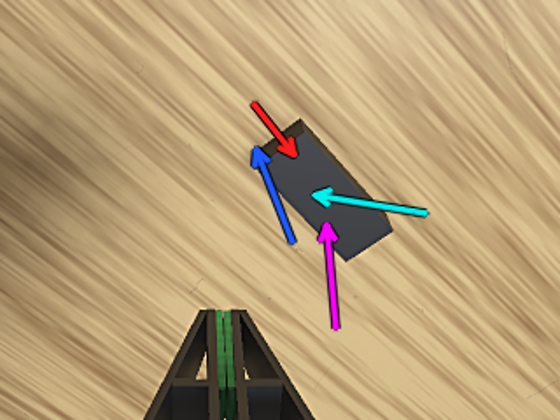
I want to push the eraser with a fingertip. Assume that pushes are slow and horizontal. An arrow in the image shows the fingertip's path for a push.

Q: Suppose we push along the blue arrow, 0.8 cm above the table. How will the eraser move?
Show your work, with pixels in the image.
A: The push goes from (292, 241) to (256, 150).
In the image, it goes mostly up.
The center of mass is at (323, 192).
The push's line passes left of the center of mass.
Pushing up, left of the center of mass, turns it clockwise.
Answer: It slides, and turns clockwise by about 15° (seen from above).
